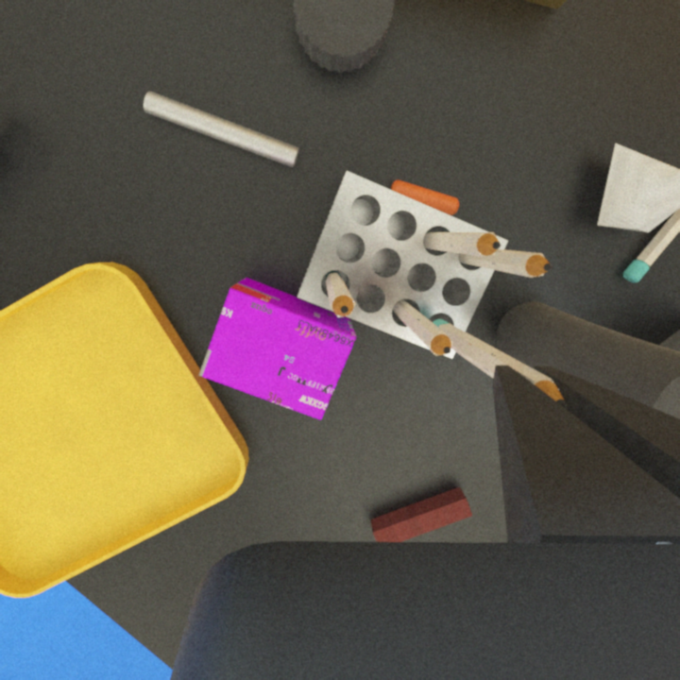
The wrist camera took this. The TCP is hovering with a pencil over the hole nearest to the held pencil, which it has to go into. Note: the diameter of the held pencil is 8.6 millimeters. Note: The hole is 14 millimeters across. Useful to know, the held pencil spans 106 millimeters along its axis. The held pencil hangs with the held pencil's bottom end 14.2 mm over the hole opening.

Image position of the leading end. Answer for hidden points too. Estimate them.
(438, 328)

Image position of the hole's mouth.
(440, 326)

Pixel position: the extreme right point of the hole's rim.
(454, 326)

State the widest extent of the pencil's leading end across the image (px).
15

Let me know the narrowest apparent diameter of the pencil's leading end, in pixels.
14

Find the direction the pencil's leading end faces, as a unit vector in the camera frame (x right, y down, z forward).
[-0.06, -0.20, 0.98]

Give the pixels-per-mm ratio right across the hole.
2.0

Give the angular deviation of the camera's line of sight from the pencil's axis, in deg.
19

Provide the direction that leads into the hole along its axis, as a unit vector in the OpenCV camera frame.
[-0.03, -0.22, 0.98]

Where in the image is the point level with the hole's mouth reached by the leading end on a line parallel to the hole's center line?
(431, 322)

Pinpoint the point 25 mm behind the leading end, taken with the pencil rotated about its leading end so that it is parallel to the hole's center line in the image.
(454, 340)

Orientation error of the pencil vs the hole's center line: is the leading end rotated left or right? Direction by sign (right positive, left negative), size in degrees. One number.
-2

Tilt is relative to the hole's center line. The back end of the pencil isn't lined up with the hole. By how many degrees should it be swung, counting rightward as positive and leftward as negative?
-2°

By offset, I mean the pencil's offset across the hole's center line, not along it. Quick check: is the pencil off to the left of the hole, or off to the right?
It's off to the left.

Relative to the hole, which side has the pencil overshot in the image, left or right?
Left

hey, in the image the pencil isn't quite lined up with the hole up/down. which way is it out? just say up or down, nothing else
up

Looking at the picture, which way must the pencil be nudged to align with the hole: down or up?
Down

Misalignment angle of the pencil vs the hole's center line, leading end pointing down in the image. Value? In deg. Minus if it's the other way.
1
